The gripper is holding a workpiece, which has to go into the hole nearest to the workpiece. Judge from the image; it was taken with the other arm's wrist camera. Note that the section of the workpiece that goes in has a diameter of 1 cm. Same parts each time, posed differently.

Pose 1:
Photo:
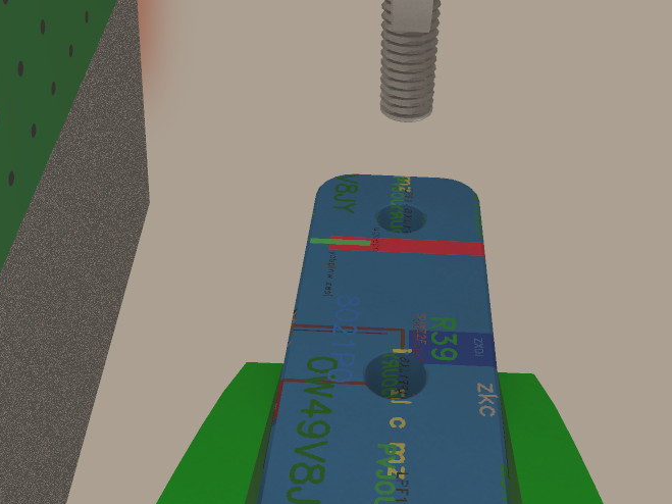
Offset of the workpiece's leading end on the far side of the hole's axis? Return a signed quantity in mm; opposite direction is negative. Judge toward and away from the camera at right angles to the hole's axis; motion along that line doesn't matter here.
0
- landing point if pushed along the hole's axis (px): [401, 217]

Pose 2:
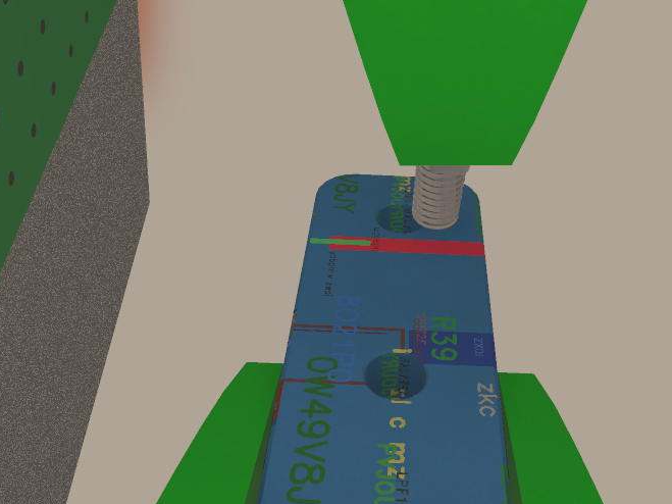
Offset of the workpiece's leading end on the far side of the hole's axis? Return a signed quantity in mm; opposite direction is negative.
+1
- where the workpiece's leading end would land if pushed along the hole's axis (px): [434, 217]

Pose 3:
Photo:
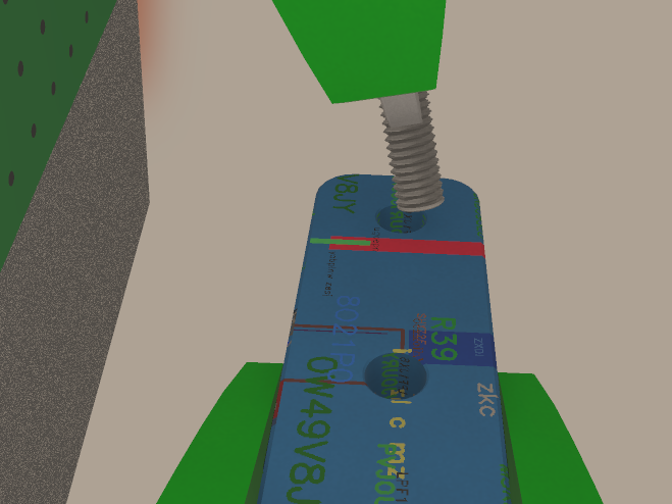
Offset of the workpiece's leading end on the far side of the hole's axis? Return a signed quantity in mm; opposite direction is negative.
-1
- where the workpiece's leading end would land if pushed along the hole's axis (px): [419, 222]
